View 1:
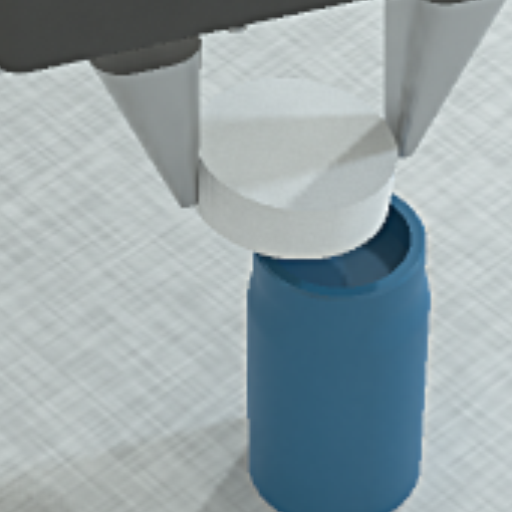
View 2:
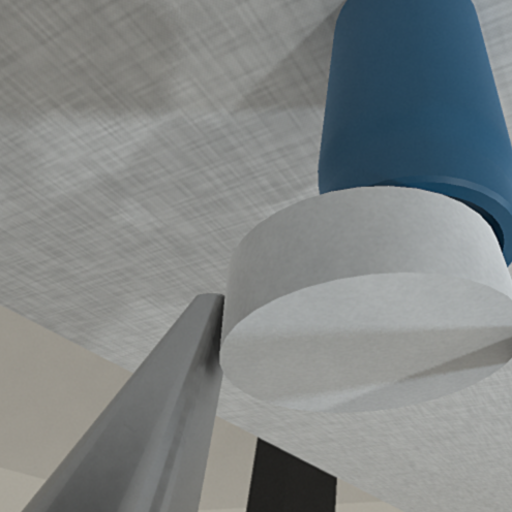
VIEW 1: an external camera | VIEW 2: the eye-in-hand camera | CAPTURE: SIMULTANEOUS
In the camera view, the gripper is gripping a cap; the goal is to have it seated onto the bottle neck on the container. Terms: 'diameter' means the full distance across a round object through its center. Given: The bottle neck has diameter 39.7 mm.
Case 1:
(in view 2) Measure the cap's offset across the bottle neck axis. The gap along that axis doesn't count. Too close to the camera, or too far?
Too close.

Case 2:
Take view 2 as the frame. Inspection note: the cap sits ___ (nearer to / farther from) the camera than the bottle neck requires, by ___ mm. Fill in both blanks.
Nearer to, 7 mm

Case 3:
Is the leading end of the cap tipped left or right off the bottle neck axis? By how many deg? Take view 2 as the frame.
Left, 7°

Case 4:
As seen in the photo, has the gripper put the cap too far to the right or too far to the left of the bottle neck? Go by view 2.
It has put it too far to the left.
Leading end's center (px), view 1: (288, 192)
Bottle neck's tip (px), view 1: (340, 237)
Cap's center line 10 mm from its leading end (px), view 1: (293, 158)
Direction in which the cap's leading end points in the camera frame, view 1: [-0.10, 0.70, 0.71]
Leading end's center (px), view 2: (364, 279)
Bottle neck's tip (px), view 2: (418, 250)
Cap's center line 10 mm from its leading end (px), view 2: (370, 331)
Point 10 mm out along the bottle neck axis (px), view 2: (421, 294)
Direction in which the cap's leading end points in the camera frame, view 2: [-0.09, -0.76, 0.64]
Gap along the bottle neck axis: 11 mm
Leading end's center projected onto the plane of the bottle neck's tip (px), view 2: (365, 228)
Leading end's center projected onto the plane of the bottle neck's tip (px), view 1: (287, 228)

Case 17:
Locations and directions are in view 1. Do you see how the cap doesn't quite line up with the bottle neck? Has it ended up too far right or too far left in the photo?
It's ended up too far left.

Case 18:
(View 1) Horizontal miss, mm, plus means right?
-12 mm
